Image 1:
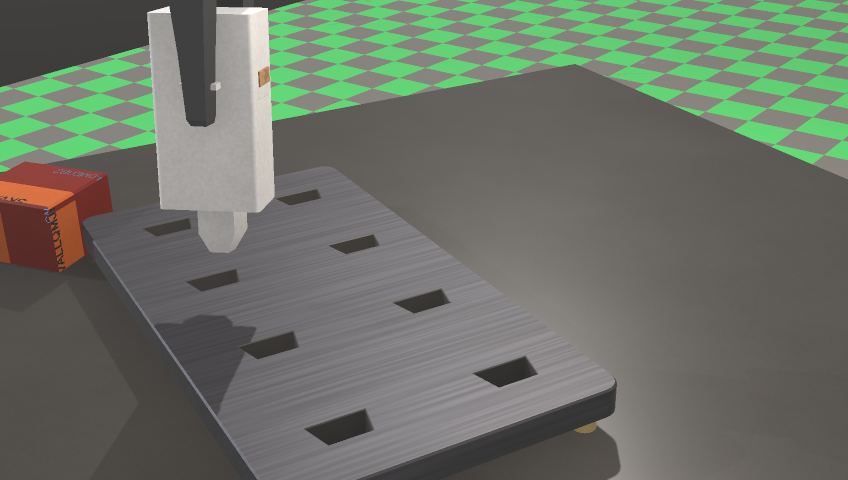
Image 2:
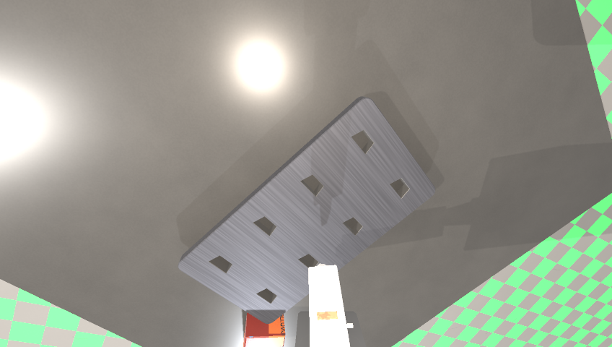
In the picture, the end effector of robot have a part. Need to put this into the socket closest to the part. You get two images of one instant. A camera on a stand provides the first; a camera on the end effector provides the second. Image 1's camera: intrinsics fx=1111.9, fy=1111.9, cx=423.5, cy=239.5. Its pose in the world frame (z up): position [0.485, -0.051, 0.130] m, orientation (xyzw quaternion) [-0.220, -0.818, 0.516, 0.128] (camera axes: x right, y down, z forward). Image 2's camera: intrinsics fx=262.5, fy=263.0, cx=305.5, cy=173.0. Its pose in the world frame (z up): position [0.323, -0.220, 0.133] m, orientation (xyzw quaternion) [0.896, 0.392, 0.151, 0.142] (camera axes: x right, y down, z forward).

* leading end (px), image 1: [221, 250]
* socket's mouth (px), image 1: [215, 280]
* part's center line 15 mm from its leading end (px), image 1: [217, 184]
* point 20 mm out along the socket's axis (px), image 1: [207, 200]
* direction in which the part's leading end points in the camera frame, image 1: [0.00, 0.96, 0.29]
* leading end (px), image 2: [322, 267]
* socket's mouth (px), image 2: [309, 261]
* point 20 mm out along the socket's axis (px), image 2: [316, 287]
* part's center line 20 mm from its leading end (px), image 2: [325, 297]
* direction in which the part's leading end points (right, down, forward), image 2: [-0.01, -0.39, 0.92]
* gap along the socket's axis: 10.6 mm
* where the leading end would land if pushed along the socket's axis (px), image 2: [318, 254]
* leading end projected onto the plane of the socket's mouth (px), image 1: [225, 292]

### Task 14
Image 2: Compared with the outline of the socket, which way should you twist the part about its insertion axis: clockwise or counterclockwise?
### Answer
Twist it counterclockwise.

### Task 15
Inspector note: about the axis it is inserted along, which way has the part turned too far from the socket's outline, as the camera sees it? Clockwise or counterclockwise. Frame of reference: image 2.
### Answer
clockwise

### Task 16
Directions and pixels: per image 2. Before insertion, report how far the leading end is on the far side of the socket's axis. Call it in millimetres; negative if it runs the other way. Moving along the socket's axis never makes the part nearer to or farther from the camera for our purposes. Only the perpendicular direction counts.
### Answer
-3.1

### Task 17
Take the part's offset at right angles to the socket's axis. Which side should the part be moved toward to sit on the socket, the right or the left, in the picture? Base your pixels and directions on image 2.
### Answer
left

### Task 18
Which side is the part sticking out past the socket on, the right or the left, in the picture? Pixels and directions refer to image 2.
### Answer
right
